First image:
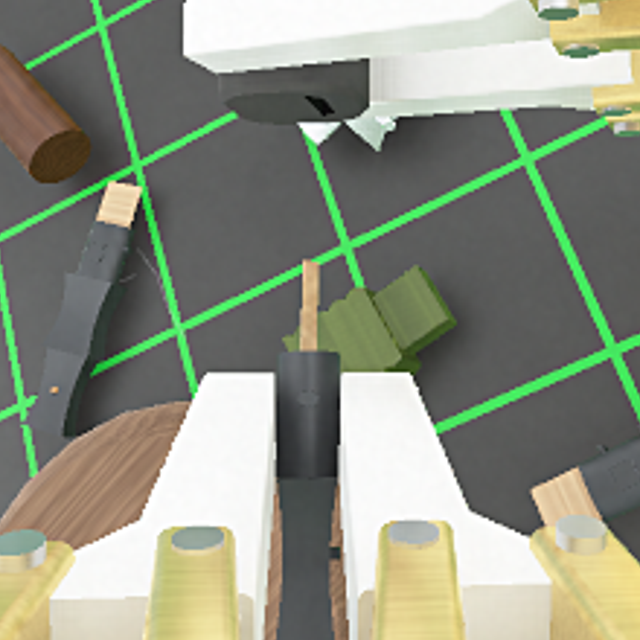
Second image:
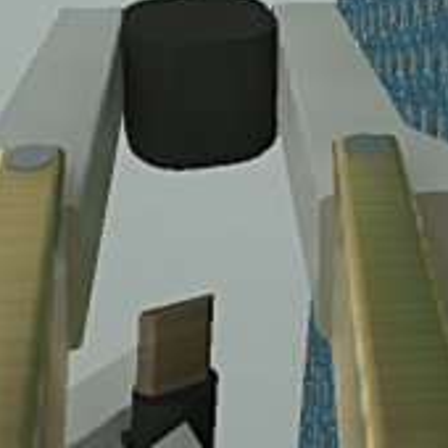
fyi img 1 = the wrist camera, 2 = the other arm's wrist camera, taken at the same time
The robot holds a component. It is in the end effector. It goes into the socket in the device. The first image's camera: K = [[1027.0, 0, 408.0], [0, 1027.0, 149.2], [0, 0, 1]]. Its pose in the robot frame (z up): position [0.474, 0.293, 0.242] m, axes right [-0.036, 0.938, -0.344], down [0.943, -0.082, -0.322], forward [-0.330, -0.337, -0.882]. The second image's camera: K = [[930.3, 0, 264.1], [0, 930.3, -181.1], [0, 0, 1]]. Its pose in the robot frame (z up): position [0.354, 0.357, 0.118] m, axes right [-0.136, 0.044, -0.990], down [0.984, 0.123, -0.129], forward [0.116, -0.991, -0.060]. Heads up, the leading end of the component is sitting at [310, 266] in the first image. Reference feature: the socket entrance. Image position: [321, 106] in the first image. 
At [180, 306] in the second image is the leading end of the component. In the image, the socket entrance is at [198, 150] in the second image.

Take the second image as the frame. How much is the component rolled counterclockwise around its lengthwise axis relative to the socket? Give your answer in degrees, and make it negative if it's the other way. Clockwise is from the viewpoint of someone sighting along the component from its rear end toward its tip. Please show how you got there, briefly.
Across its tip, its midline runs from [144, 315] to [214, 297]
Matched to the socket, that would run from [142, 310] to [217, 302]
So it's rolled about 13° clockwise
Final answer: -13
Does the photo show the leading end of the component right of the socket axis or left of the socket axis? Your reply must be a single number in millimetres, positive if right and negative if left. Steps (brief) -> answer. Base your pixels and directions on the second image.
Tip at [180, 306], socket at [198, 150]
Gap along the axis ≈ 24.2 mm
Pushed straight in, it lands at [178, 150]
Its miss has a component of 20.0 px left
Scale that way ≈ 6.98 px/mm
Offset = 20.0 / 6.98 = 2.9 mm
Final answer: -2.9
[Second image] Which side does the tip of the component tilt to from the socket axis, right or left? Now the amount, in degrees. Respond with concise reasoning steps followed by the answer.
Tip at [180, 306]
10 mm back along its center line: [176, 369]
If it were straight, that would be at [180, 368]
The difference has a component of 4.2 px left
At about 6.78 px/mm, that's 4.2 / 6.78 = 0.6 mm
Its rear end leans asin(0.6 / 10) = 3° that way, so its tip points right
Final answer: right, 3 degrees
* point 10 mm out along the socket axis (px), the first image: [321, 171]
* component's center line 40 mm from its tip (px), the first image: [306, 568]
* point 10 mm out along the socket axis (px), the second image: [198, 215]
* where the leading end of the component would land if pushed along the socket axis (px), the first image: [311, 101]
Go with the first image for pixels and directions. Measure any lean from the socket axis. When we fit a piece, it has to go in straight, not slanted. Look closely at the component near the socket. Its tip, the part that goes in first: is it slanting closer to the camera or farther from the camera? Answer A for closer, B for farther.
B
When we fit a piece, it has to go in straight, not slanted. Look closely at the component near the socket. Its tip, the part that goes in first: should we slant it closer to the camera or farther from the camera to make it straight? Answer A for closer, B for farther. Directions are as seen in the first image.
A
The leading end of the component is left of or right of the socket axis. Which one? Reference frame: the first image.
left
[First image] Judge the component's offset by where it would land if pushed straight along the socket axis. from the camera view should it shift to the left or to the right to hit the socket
to the right
